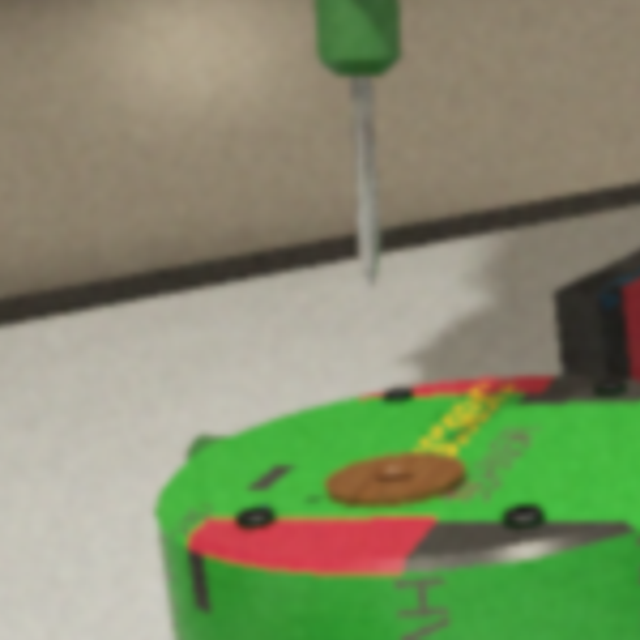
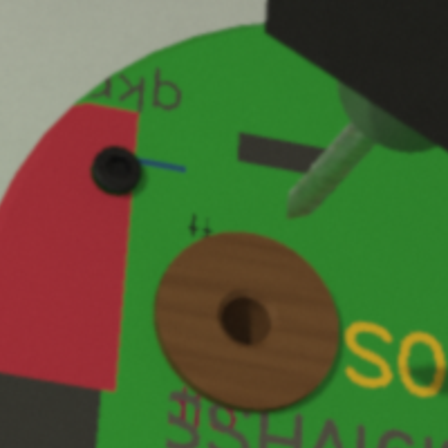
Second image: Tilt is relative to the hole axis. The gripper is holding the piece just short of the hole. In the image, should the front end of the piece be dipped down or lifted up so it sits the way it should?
down
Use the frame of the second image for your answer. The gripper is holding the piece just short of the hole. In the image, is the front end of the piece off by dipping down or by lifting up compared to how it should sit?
up
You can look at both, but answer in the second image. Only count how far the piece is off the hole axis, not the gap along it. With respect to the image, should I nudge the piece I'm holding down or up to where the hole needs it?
up
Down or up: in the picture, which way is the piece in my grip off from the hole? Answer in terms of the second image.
down
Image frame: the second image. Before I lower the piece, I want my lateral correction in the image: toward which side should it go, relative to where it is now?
The right.
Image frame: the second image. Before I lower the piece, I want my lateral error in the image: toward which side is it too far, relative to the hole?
The left.
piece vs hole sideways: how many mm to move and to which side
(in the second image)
3.9 mm, right
